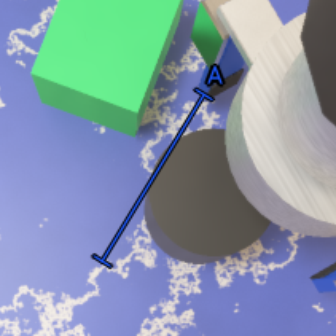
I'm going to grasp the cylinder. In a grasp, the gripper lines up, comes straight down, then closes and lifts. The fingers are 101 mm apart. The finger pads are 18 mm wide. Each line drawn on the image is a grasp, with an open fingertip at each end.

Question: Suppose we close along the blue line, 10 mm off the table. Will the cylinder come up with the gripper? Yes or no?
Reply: No
